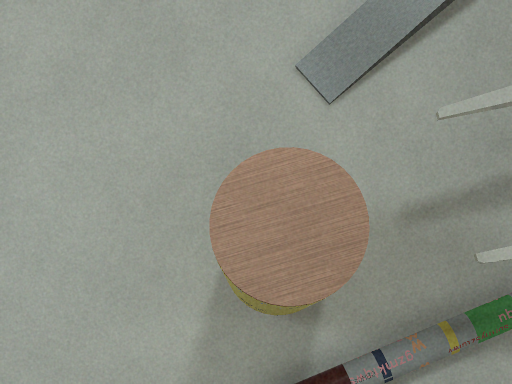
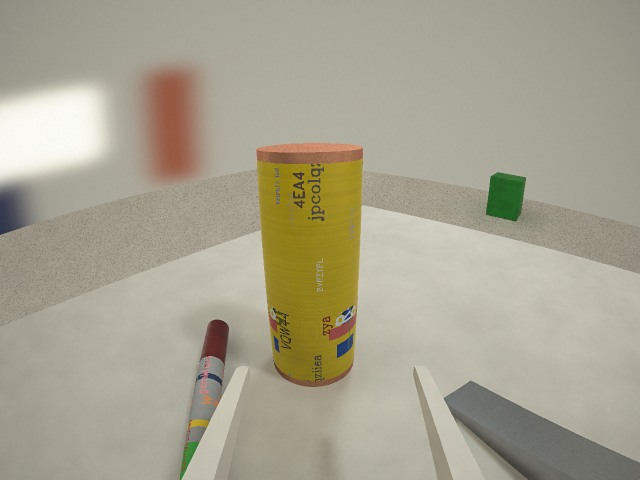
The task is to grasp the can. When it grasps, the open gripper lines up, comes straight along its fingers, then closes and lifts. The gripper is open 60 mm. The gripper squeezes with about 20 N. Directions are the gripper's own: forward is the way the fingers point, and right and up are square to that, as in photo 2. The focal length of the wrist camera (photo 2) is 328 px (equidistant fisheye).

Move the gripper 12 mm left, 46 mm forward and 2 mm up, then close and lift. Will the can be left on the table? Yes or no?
Yes

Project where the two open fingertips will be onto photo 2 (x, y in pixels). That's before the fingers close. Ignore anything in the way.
(243, 300) and (368, 301)

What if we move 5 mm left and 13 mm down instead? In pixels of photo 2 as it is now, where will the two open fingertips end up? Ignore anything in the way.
(241, 392) and (394, 394)

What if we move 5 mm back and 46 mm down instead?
(262, 446) and (397, 446)
